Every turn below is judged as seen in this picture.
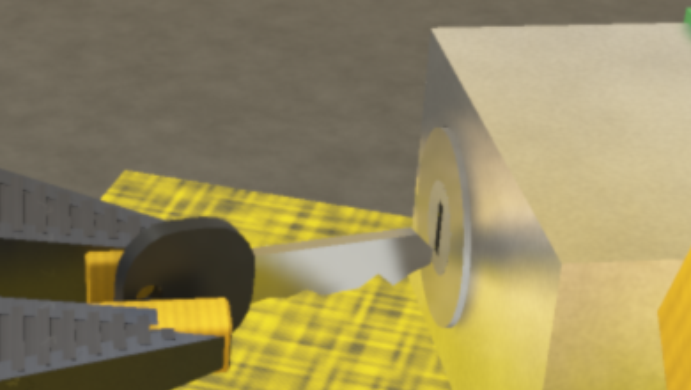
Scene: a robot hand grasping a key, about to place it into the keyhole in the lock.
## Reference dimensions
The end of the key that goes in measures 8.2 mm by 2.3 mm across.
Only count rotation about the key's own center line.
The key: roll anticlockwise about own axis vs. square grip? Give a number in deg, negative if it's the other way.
14
